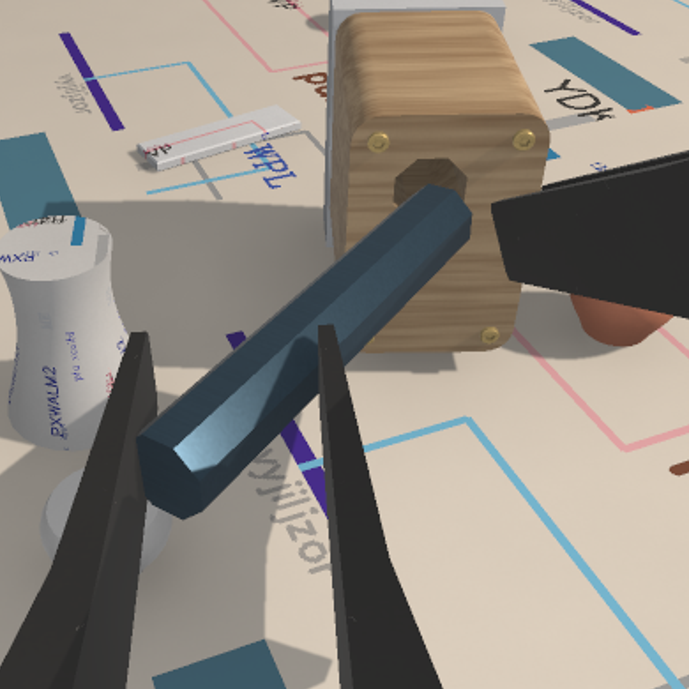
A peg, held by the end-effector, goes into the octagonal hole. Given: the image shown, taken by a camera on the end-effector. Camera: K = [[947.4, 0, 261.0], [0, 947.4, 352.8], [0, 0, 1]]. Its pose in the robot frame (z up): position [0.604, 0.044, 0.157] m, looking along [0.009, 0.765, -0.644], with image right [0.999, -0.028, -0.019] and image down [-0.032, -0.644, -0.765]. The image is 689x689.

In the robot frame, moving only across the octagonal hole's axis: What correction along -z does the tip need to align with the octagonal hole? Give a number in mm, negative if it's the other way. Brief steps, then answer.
Move right ≈ -0.5 mm, along [0.95, -0.03, 0.31]
Move farther from the camera ≈ 0.7 mm, along [0.31, -0.01, -0.95]
z: -0.5 × 0.31 + 0.7 × -0.95 = -0.8 mm
Final answer: 0.8

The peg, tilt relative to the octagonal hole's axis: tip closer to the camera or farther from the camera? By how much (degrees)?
14° farther

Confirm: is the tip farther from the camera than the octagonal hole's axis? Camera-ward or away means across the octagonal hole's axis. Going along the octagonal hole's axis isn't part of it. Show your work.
Tip at (439, 217), octagonal hole at (429, 190)
Gap along the axis ≈ 11.9 mm
Pushed straight in, it lands at (431, 187)
Its miss has a component of 2.9 px closer to the camera
Scale that way ≈ 4.14 px/mm
Offset = 2.9 / 4.14 = 0.7 mm
Final answer: No

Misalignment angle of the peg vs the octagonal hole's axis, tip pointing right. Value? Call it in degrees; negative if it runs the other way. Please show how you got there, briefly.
Tip at (439, 217)
50 mm back along its center line: (303, 345)
If it were straight, that would be at (483, 388)
The difference has a component of 163.7 px left
At about 6.28 px/mm, that's 163.7 / 6.28 = 26.1 mm
Its back end leans asin(26.1 / 50) = 31° that way, so its tip points right
Final answer: 31

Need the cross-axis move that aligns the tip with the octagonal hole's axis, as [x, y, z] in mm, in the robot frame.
[-0.2, 0.0, -0.8]

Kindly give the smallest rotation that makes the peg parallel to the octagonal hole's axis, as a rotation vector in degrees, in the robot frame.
[2, 0, 34]
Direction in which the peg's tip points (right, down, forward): [0.56, -0.51, 0.65]
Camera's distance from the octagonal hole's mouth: 20.3 cm
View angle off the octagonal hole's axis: 32°
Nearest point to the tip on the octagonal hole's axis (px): (437, 221)
